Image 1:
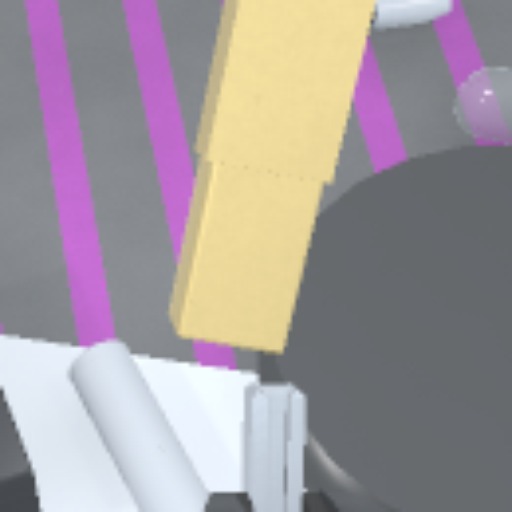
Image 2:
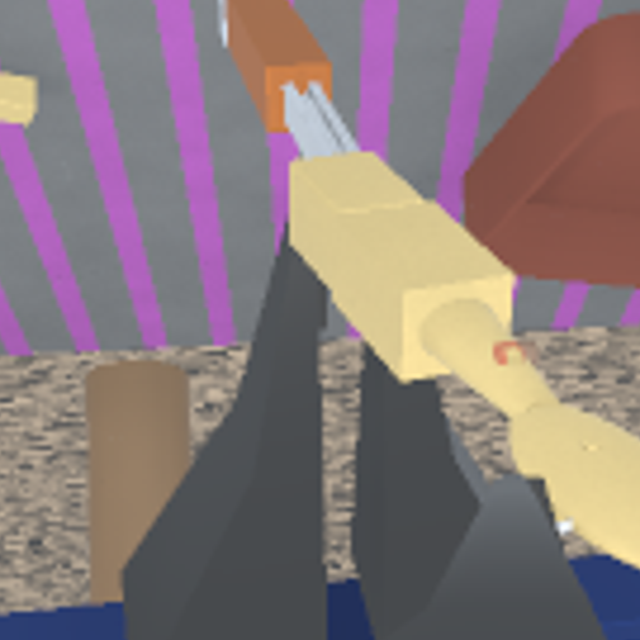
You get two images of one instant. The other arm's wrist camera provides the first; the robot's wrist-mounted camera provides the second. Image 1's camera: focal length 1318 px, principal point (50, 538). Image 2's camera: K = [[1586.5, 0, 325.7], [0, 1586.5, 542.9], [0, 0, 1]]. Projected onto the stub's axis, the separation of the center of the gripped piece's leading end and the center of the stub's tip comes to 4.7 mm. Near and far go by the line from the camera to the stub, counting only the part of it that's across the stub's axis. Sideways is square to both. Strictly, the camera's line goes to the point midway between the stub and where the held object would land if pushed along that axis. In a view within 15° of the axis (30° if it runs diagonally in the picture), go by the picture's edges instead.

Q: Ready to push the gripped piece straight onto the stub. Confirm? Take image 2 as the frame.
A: Not yet. Tilt the gripped piece's tail end 8 degrees to the left and 8 degrees toward the viewer, pivoting on its leading end. Shift the gripped piece 3 mm to the right and 5 mm away from the viewer. Then slide it straight on.
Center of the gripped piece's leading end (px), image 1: (223, 333)
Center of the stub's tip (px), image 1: (274, 385)
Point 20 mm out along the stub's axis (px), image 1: (281, 179)
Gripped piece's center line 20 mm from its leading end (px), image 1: (268, 132)
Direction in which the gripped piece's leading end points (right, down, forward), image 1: [-0.17, 0.91, 0.37]
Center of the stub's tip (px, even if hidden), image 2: (362, 211)
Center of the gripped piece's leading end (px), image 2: (330, 197)
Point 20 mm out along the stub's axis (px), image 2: (394, 266)
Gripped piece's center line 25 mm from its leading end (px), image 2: (409, 279)
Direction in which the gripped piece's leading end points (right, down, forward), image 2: [-0.34, -0.52, 0.78]
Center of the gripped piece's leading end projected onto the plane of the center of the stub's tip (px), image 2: (324, 185)
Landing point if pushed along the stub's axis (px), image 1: (222, 379)
